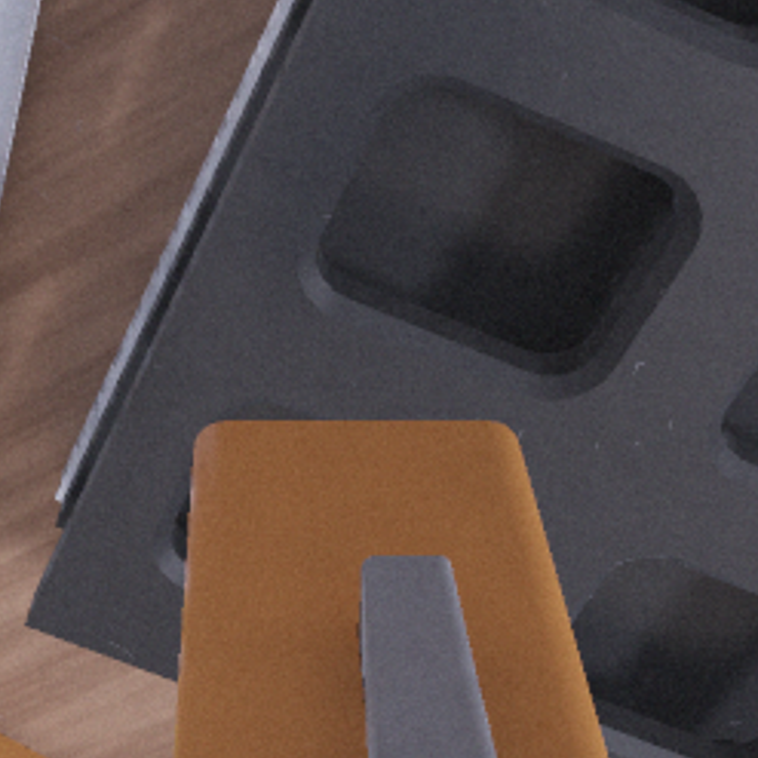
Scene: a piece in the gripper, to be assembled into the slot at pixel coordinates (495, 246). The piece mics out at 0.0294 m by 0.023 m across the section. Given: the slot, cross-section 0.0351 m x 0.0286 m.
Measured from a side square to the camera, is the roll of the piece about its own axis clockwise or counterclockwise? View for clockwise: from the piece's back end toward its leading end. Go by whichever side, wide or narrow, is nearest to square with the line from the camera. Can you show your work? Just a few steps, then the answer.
Across its leading end, its midline runs from [200, 523] to [506, 523]
Square to the camera, that would run from [201, 537] to [507, 510]
So it's rolled about 6° clockwise
So: Clockwise
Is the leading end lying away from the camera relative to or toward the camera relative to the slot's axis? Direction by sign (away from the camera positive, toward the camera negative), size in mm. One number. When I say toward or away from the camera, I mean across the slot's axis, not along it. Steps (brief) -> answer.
Leading end at [353, 523], slot at [495, 246]
Gap along the axis ≈ 37.0 mm
Pushed straight in, it lands at [362, 314]
Its miss has a component of 64.7 px away from the camera
Scale that way ≈ 7.68 px/mm
Offset = 64.7 / 7.68 = 8.4 mm
So: 8.4
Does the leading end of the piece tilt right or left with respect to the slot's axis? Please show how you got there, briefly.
Leading end at [353, 523]
10 mm back along its center line: [360, 592]
If it were straight, that would be at [350, 597]
The difference has a component of 10.3 px right
At about 11.48 px/mm, that's 10.3 / 11.48 = 0.9 mm
Its back end leans asin(0.9 / 10) = 5° that way, so its leading end points left
So: Left
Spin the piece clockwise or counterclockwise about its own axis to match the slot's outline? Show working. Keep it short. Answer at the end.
Across its leading end, its midline runs from [200, 523] to [506, 523]
Matched to the slot, that would run from [211, 473] to [490, 572]
So it's rolled about 23° counterclockwise
So: Clockwise
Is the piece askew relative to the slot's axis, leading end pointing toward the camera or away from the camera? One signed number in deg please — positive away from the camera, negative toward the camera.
3
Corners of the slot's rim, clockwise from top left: [407, 75], [704, 203], [574, 400], [298, 287]
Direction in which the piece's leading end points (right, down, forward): [0.00, -0.42, 0.91]
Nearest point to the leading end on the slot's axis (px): [517, 448]
